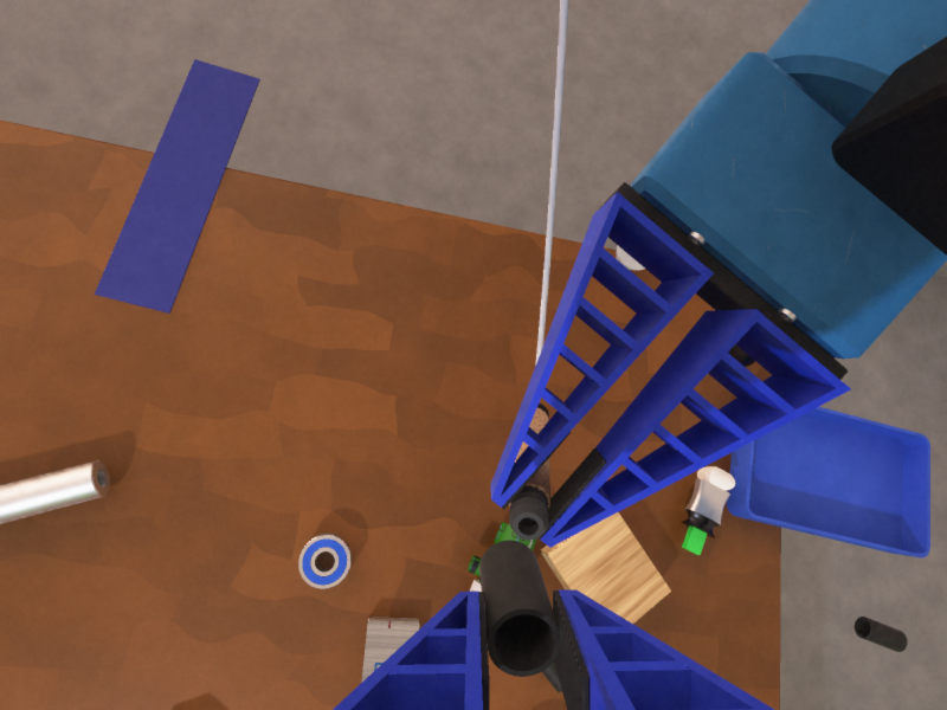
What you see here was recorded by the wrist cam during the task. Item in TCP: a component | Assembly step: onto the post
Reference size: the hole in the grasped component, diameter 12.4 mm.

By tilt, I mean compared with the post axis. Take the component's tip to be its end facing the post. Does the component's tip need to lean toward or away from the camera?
It needs to lean toward the camera.
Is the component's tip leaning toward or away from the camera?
It's leaning away from the camera.
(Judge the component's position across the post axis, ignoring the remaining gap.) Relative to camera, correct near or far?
Far
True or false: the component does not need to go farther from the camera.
False
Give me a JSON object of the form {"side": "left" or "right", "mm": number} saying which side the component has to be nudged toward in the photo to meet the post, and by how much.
{"side": "right", "mm": 4.5}
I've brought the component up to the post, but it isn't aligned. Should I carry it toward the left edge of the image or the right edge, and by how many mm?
The right edge, 4.5 mm
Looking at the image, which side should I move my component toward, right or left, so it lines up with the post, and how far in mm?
Right, 4.5 mm
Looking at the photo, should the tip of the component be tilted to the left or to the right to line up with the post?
To the right.
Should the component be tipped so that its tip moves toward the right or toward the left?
Its tip should move toward the right.
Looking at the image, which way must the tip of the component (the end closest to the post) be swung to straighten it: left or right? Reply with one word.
right
